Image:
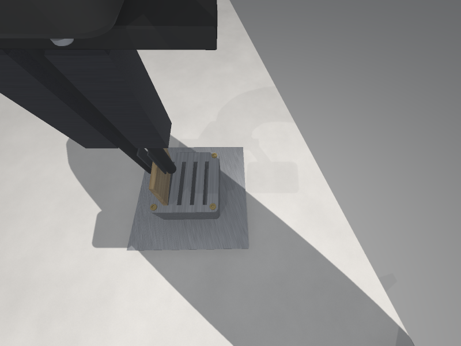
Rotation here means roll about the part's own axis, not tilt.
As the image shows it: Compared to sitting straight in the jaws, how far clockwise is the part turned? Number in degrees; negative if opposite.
-3

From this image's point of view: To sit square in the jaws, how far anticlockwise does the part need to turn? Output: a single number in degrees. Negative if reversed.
-3

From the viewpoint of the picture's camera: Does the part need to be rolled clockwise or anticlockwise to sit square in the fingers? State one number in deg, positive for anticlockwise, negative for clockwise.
-3
